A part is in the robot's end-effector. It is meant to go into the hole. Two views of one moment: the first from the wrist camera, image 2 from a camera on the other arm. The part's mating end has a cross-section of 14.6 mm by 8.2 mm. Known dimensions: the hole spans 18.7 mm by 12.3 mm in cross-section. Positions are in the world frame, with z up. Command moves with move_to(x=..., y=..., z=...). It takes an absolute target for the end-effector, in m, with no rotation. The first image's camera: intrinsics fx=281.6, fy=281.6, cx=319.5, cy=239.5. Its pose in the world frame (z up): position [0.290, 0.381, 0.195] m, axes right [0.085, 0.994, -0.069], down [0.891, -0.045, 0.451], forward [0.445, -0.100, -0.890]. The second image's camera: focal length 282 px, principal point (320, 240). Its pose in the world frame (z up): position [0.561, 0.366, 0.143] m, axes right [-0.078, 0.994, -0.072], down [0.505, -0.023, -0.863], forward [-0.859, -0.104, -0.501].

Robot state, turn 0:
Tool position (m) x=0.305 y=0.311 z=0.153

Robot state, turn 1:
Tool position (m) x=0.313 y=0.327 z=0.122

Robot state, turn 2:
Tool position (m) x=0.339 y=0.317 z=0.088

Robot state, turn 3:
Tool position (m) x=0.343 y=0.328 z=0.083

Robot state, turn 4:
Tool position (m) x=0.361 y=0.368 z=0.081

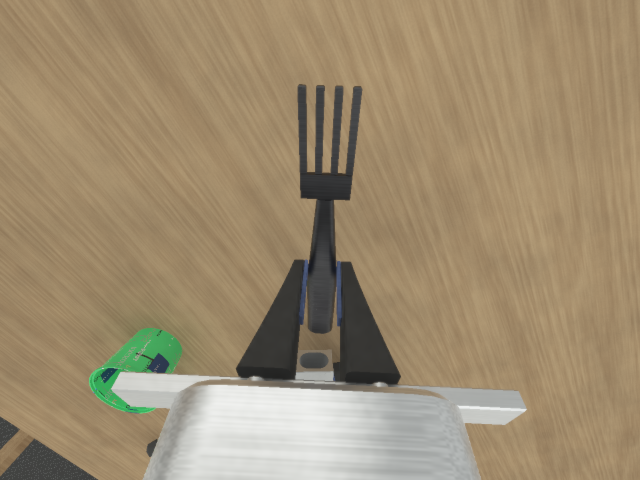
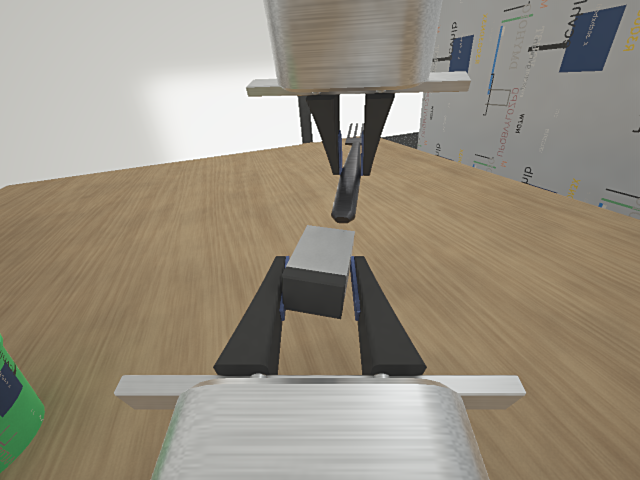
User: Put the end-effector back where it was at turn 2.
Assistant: move_to(x=0.339, y=0.317, z=0.088)

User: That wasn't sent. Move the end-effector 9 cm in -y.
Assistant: move_to(x=0.361, y=0.278, z=0.081)
